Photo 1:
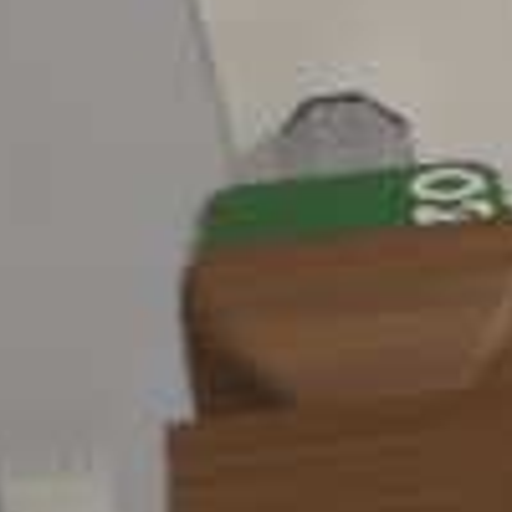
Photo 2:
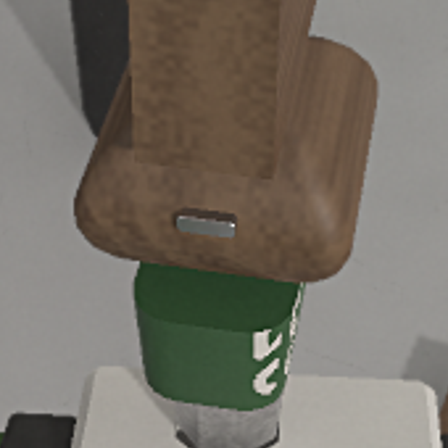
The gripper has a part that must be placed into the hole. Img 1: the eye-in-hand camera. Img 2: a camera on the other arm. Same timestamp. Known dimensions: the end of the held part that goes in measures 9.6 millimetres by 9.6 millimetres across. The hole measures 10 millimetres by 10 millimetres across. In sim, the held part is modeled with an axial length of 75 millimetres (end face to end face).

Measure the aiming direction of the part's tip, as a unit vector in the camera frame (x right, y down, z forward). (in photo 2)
[-0.03, 0.79, 0.61]
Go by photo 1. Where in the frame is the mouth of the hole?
(345, 154)
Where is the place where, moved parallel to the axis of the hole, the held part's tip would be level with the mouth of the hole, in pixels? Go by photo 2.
(228, 424)
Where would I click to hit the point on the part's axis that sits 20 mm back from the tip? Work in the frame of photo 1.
(362, 290)
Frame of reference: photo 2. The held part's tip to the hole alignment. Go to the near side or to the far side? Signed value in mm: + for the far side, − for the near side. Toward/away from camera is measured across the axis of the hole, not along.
0
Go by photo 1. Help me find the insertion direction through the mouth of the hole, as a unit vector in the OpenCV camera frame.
[0.07, -0.38, 0.92]
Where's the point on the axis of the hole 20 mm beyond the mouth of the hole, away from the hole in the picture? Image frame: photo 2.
(233, 252)
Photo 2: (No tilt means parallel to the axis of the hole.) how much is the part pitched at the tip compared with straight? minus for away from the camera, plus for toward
-10°
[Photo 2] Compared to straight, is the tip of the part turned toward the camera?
No
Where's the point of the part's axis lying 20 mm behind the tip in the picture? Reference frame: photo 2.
(231, 267)
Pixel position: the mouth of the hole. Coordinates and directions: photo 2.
(227, 424)
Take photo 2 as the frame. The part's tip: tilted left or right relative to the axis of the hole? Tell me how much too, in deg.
1° right
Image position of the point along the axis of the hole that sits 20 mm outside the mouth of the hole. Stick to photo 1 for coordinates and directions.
(314, 292)
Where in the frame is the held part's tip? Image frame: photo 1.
(343, 159)
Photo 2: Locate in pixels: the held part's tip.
(229, 416)
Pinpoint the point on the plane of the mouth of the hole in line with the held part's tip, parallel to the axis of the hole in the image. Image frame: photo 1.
(344, 153)
